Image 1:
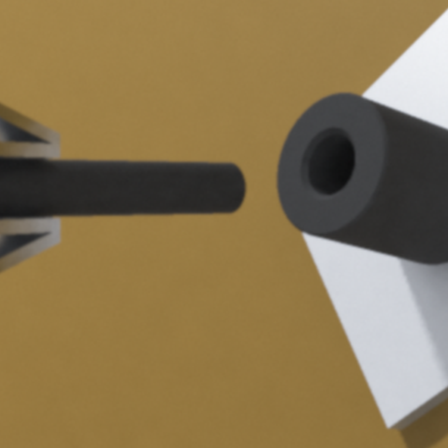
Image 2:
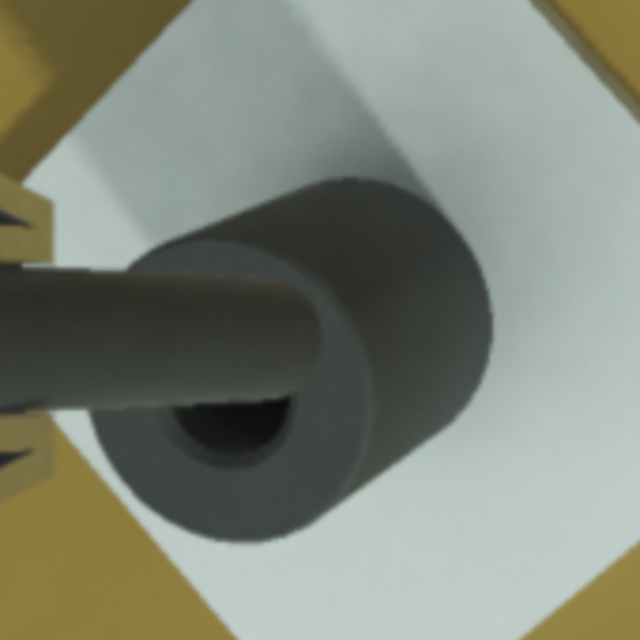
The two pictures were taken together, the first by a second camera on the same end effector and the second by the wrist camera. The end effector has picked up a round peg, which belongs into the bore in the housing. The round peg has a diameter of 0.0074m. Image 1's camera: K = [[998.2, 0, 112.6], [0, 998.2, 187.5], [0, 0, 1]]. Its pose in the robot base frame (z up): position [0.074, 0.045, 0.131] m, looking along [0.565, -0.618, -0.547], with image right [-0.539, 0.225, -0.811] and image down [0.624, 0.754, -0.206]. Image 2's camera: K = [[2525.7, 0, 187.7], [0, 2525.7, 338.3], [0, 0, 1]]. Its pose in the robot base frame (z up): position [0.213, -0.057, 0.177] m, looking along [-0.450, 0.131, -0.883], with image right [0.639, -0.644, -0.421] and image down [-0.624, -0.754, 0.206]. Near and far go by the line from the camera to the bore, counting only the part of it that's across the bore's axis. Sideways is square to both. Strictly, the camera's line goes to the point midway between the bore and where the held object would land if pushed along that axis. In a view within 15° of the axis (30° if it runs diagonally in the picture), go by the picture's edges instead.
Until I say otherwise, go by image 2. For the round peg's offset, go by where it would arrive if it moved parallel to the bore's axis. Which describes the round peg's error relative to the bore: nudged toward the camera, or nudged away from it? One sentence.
It's nudged toward the camera.
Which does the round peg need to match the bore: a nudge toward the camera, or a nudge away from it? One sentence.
It needs a nudge away from the camera.
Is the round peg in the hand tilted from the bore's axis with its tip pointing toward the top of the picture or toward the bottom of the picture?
down
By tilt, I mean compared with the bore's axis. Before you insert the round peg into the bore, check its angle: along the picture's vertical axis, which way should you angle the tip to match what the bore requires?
Up
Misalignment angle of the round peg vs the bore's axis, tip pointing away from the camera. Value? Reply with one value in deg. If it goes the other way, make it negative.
5.9
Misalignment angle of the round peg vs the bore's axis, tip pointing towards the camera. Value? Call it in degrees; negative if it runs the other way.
-5.9
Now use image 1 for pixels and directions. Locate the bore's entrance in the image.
(327, 163)
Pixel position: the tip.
(231, 188)
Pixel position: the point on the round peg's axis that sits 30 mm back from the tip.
(50, 188)
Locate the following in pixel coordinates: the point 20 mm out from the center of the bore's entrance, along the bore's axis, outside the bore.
(222, 130)
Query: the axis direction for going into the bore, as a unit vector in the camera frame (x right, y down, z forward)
[0.81, 0.21, 0.55]
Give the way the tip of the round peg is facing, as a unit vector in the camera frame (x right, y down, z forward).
[0.84, 0.00, 0.55]
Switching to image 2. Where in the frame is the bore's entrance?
(222, 391)
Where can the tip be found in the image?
(268, 338)
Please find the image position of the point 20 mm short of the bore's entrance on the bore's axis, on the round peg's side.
(85, 467)
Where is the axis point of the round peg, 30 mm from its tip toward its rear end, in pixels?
(36, 338)
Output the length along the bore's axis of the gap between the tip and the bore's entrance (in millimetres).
10 mm
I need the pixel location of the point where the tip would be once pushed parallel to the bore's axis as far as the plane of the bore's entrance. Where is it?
(329, 306)
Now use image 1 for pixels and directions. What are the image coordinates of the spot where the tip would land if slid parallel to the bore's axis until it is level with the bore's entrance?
(281, 201)
